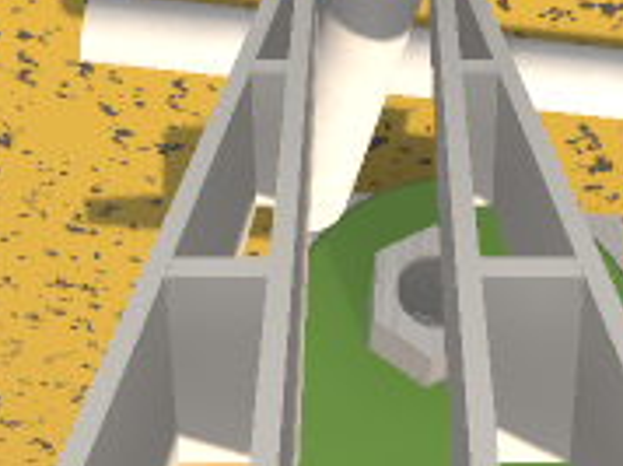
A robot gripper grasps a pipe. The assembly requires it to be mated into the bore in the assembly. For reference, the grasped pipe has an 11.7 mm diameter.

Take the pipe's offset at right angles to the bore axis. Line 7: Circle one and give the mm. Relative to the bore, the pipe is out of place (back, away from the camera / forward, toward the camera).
Forward, toward the camera, 11.7 mm

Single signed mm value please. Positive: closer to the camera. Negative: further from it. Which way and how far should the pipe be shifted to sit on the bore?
-11.7

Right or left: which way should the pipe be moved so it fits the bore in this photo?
right

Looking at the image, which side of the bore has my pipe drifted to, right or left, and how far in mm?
Left, 22.0 mm

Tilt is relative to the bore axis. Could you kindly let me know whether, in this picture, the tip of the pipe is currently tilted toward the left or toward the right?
The tip is tilted toward the left.

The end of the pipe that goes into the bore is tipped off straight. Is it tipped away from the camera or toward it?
away
